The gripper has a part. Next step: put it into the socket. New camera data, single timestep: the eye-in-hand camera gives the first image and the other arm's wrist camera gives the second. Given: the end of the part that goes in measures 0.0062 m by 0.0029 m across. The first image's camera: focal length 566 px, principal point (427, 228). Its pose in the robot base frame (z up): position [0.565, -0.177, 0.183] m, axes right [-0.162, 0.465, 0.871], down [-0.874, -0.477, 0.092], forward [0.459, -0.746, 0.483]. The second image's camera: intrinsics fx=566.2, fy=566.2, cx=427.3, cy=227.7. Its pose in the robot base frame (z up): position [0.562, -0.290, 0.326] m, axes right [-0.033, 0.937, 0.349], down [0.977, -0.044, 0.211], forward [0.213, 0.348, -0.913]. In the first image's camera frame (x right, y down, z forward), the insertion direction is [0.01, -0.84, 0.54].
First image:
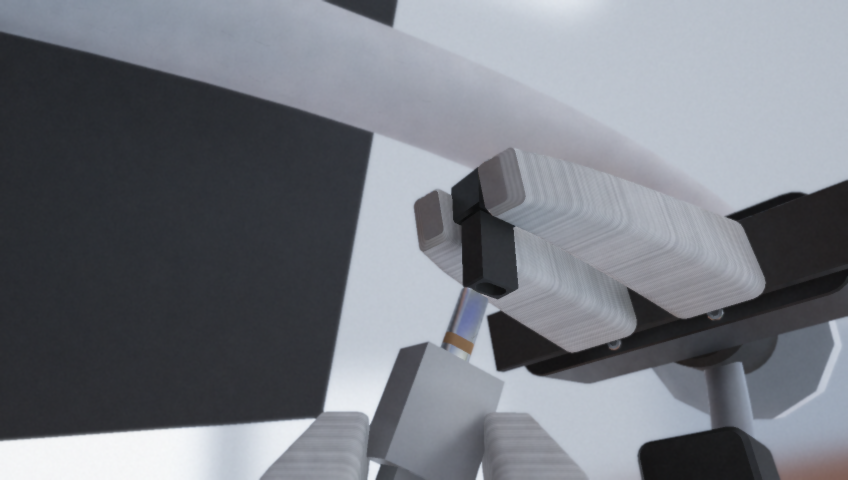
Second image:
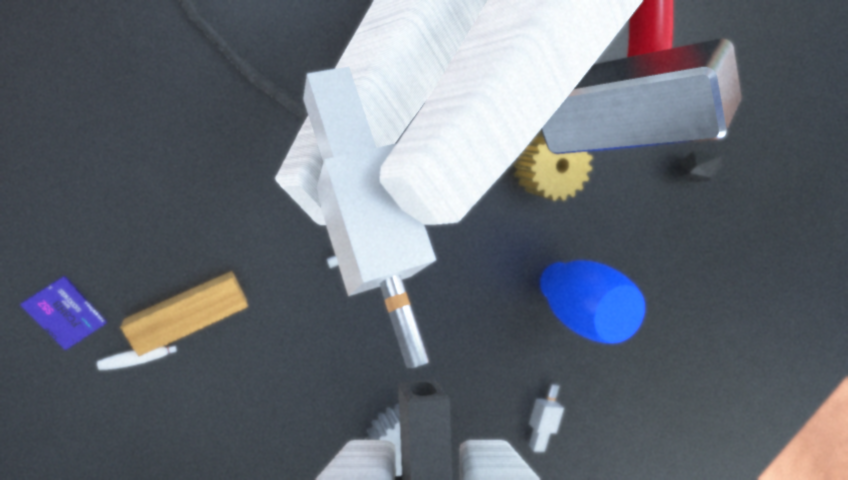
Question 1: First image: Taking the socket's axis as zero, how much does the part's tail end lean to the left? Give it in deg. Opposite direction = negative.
19
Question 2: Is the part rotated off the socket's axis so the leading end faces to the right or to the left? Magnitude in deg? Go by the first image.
right, 19 degrees
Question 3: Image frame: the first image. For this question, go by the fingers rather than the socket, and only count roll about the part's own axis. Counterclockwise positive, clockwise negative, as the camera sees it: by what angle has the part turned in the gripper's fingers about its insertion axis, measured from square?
-29°
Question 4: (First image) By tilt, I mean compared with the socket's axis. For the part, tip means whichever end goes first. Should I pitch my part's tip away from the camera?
Yes.
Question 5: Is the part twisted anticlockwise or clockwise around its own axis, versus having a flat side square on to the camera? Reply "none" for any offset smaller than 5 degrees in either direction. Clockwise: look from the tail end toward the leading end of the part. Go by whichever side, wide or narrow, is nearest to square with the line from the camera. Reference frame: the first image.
clockwise
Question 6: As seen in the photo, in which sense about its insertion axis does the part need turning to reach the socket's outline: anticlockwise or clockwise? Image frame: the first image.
clockwise
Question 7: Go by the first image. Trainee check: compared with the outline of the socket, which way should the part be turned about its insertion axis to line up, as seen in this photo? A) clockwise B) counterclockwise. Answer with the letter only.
A
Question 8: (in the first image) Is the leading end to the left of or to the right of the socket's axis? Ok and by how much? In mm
left, 3.1 mm
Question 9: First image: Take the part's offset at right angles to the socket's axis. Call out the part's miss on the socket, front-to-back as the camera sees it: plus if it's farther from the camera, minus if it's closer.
-3.0 mm
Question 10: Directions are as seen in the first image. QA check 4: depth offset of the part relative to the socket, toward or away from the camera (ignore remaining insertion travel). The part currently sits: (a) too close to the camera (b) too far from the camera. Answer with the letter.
a
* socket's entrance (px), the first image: (490, 289)
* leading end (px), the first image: (475, 294)
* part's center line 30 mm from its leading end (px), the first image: (422, 448)
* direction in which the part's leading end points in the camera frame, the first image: [0.34, -0.82, 0.46]
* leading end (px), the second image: (417, 365)
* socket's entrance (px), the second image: (422, 388)
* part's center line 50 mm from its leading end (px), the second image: (327, 88)
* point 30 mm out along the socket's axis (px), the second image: (415, 195)
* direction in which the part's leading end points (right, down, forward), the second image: [0.32, 0.94, -0.15]
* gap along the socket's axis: 2.5 mm
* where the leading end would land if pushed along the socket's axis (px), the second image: (418, 380)
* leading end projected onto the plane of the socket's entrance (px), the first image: (474, 282)
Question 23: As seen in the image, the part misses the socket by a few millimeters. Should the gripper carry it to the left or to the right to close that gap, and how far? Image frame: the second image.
To the right, 0.7 mm
